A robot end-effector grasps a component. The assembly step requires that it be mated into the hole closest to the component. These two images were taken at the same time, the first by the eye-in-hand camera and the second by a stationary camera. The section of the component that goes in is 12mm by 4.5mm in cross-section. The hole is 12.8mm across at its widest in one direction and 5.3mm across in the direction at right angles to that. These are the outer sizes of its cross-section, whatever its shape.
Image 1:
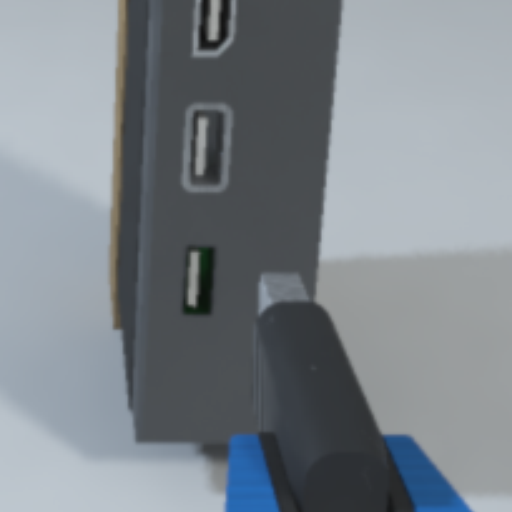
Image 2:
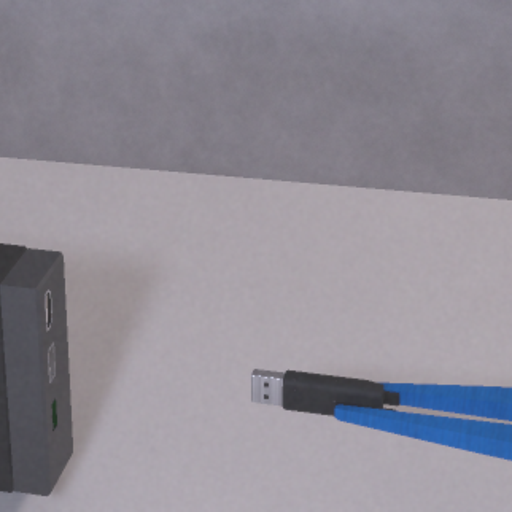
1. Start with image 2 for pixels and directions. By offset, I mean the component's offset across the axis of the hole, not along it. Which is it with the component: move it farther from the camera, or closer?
Move it closer to the camera, 1.2 mm.
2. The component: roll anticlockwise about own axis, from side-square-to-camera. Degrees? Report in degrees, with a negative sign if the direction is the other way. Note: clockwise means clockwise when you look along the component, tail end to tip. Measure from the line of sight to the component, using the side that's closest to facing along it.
35
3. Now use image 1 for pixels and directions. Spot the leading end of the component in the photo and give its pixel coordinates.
(277, 320)
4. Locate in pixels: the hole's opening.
(206, 148)
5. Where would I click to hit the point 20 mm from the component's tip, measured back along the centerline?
(301, 389)
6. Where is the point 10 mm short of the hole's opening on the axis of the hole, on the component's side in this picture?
(212, 165)
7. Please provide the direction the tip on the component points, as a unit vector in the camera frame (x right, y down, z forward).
[0.00, -0.40, 0.92]
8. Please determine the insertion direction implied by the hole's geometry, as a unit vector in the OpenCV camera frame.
[0.00, -0.40, 0.92]
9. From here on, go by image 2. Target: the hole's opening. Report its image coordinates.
(51, 362)
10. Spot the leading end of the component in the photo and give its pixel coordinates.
(252, 385)
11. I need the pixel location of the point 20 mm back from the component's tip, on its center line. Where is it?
(306, 392)
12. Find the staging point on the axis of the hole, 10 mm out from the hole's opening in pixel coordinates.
(76, 366)
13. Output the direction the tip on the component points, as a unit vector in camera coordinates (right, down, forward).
[-0.97, -0.09, 0.24]
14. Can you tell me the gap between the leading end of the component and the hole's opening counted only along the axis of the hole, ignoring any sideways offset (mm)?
77.4
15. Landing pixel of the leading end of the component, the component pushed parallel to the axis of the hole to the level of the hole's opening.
(53, 359)
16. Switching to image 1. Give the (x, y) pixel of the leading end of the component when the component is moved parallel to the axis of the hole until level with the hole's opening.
(217, 146)
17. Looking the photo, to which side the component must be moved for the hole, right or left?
Left
